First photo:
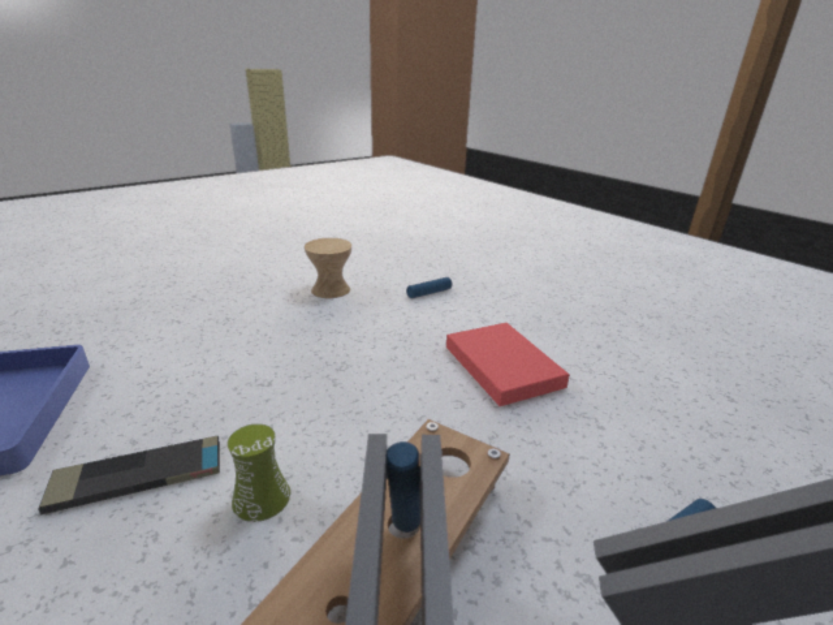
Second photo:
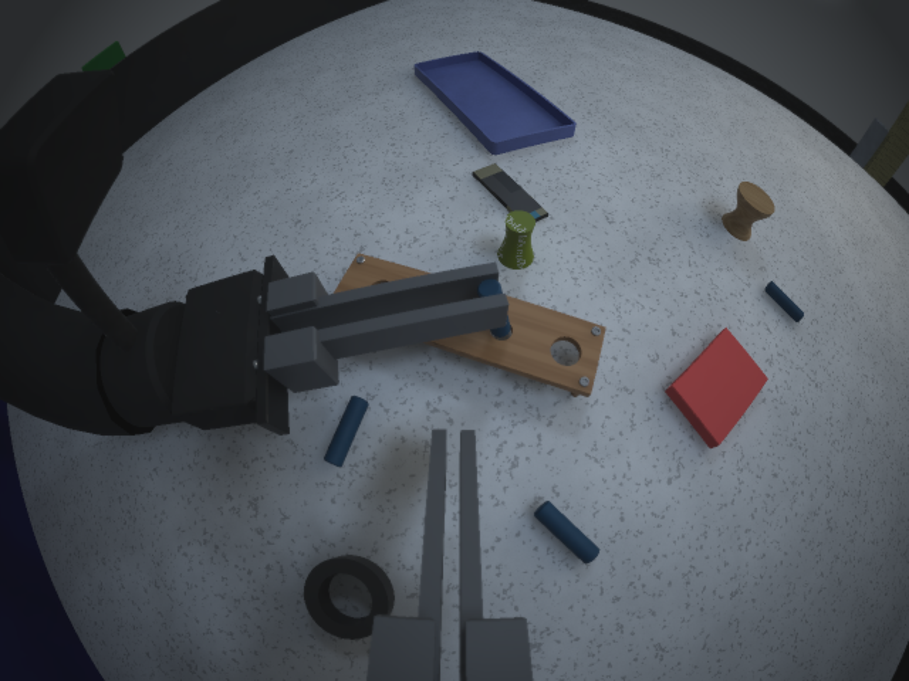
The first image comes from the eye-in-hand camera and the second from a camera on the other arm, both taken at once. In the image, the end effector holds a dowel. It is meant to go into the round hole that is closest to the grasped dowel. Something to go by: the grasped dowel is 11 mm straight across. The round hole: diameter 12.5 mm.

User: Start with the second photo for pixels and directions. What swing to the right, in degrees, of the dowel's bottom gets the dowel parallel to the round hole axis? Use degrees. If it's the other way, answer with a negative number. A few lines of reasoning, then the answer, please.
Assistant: Bottom at (500, 329)
30 mm back along its center line: (492, 299)
If it were straight, that would be at (504, 300)
The difference has a component of 12.2 px to the left
At about 2.13 px/mm, that's 12.2 / 2.13 = 5.7 mm
Its rear end leans asin(5.7 / 30) = 11° that way, so its bottom points to the right
Final answer: -11

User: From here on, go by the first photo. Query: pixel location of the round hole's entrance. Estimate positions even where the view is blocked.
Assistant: (404, 523)

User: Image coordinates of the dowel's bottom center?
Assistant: (407, 519)

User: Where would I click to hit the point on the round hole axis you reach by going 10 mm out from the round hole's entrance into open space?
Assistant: (404, 505)

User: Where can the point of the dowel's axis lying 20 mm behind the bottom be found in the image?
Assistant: (404, 489)

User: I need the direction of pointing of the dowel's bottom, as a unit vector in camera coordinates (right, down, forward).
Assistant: [0.03, 0.78, 0.62]

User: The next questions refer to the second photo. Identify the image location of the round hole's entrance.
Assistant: (501, 330)

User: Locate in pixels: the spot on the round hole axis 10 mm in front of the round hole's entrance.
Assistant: (502, 321)

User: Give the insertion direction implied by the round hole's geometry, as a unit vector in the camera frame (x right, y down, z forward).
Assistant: [0.03, 0.44, 0.90]

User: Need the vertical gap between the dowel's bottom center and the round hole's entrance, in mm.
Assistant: 4.0

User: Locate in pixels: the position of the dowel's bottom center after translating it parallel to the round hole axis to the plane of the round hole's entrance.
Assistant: (500, 332)

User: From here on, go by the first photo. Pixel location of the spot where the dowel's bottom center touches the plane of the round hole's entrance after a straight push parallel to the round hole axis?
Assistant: (406, 526)

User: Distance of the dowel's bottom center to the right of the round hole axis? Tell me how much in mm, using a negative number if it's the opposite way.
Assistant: +1.1

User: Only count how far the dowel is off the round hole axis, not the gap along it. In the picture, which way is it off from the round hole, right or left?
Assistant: right

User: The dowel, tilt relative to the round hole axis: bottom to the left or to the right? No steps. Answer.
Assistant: Right

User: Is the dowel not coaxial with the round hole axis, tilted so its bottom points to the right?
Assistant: Yes
